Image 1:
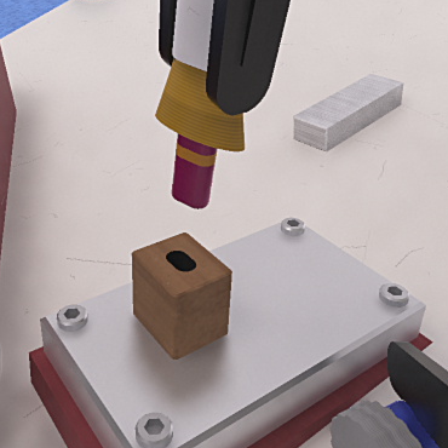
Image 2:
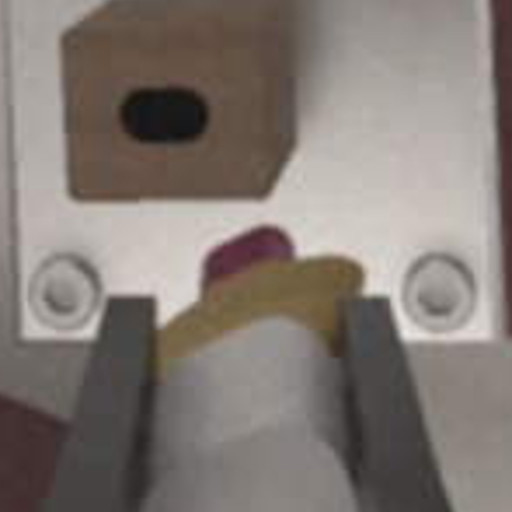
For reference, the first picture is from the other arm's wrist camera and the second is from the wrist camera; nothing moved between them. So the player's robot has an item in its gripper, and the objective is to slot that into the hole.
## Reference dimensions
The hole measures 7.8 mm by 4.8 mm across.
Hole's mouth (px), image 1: (181, 260)
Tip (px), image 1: (189, 198)
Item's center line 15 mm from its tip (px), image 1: (199, 125)
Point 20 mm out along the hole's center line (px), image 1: (182, 177)
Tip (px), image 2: (247, 259)
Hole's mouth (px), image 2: (164, 115)
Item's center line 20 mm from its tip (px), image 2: (247, 358)
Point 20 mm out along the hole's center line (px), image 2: (110, 175)
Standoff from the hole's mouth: 22.3 mm
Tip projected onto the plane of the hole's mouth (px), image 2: (289, 181)
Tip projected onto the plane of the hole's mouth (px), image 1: (187, 298)
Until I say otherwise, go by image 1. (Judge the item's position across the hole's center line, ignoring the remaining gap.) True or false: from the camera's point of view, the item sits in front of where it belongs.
True
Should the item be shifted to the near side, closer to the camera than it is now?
No
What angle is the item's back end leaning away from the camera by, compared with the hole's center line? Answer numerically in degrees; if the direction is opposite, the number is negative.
-7.7
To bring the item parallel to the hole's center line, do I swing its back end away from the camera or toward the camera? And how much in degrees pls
7.7° away
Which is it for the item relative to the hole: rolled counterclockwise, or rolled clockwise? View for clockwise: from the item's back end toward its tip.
Counterclockwise
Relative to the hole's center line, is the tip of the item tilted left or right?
Left
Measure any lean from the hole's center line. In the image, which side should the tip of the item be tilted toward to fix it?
Right
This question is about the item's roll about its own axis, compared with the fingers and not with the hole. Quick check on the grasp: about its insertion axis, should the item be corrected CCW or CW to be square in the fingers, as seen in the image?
CW
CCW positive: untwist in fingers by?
-25.9°
